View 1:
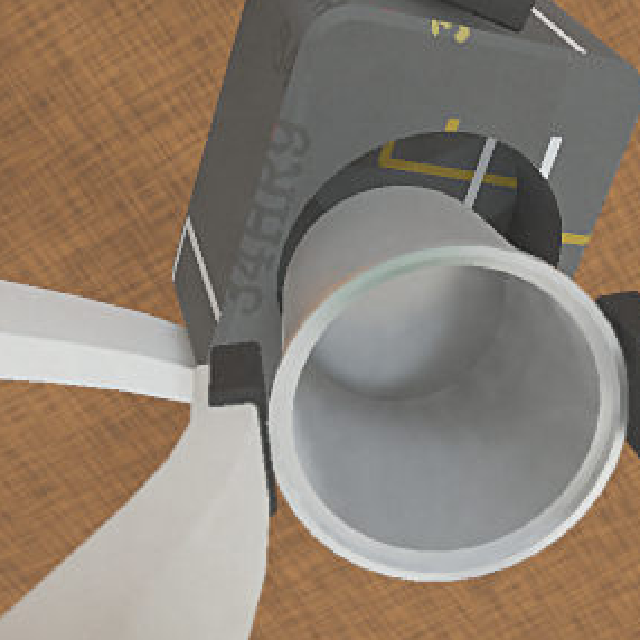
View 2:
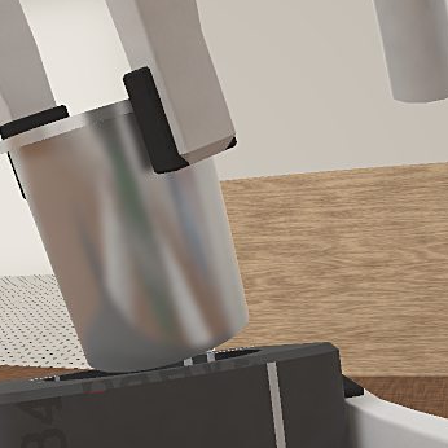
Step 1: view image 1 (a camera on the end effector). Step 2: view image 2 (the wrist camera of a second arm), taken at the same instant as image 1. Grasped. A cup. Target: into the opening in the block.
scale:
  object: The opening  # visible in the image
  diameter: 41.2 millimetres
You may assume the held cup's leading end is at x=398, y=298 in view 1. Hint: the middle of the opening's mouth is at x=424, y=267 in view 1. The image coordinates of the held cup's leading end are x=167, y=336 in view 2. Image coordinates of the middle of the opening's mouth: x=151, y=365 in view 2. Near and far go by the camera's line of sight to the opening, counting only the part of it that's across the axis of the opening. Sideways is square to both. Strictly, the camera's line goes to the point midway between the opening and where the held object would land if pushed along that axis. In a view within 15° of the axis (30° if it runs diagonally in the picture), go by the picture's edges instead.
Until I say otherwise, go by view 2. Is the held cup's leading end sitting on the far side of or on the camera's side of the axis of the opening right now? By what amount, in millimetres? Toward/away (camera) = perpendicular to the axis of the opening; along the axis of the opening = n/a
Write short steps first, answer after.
View 2: leading end at x=167, y=336, opening at x=151, y=365
View 1: leading end at x=398, y=298, opening at x=424, y=267
Let g be the gap along the axis, d the offset away from view 2's camera, and s the offset to the right in view 2
s ≈ 3.5 mm
In view 2 it looks 4.8 mm out along the axis: 1.0 g + 0.04 d = 4.8
In view 1 it looks 1.6 mm out along the axis: 0.6 g + 0.7 d + 0.38 s = 1.6
Solving: g = 5.0 mm, d = -3.9 mm
Answer: camera's side, 3.9 mm

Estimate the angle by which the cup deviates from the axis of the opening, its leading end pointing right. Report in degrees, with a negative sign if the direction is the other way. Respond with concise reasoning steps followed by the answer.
Leading end at x=167, y=336
30 mm back along its center line: x=119, y=176
If it were straight, that would be at x=143, y=174
The difference has a component of 23.4 px left
At about 5.57 px/mm, that's 23.4 / 5.57 = 4.2 mm
Its back end leans asin(4.2 / 30) = 8° that way, so its leading end points right
Answer: 8

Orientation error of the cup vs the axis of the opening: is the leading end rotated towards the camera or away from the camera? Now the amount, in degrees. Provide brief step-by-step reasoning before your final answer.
If it were straight, the cup would be seen about 90° from end-on
It's seen about 73° from end-on
Its back end leans 90 - 73 = 17° towards the camera, so its leading end points away from the camera
Answer: away, 17°
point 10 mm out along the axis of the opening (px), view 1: x=448, y=307
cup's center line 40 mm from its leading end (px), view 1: x=449, y=415
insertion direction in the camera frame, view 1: [-0.23, -0.40, 0.89]
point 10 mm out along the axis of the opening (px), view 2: x=144, y=312
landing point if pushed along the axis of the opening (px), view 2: x=171, y=363
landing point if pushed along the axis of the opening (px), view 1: x=387, y=278
